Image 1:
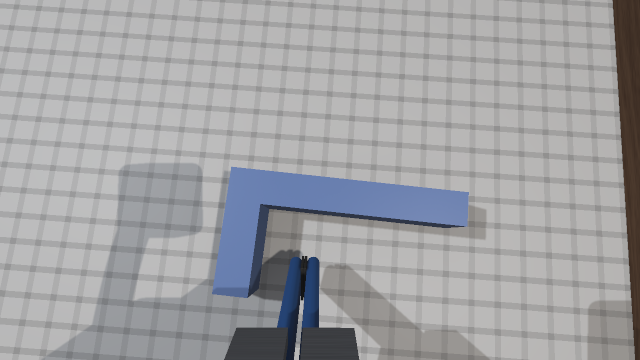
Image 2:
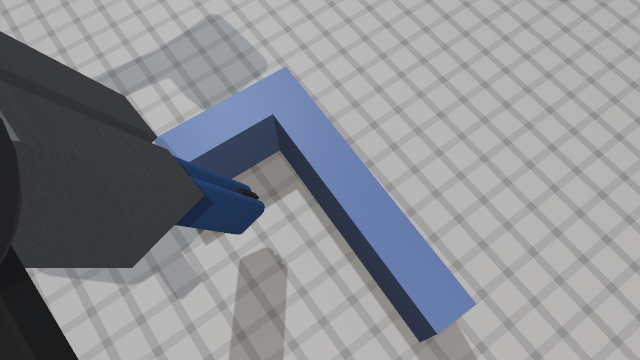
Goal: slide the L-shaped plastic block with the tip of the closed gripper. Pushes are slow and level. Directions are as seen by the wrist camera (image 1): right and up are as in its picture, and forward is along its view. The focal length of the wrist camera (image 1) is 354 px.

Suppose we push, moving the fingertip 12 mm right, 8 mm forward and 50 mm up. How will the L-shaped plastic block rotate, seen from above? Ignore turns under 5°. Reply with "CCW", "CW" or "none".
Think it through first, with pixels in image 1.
The push goes from (304, 270) to (329, 169).
In image 1, it goes mostly up.
The center of mass is at (317, 212).
The push's line passes through the center of mass.
Pushing up, through the center of mass, slides it with almost no turn.
Answer: none
